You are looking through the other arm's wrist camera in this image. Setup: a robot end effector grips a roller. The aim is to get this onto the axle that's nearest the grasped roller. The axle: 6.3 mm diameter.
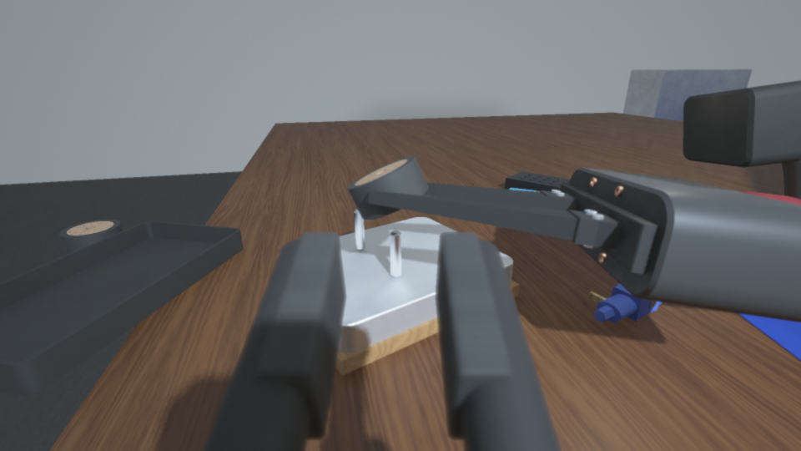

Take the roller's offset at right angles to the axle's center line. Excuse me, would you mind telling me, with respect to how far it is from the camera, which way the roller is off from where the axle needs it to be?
Too far from the camera
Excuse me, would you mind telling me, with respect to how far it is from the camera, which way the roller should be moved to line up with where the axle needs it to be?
Nearer the camera
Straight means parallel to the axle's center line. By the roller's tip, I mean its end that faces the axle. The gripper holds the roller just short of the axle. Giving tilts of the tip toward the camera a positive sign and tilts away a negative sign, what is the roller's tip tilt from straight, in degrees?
+5°
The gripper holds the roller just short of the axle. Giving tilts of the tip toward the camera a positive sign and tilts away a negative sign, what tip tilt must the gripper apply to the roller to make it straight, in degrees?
-5°
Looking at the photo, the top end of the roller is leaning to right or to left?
left
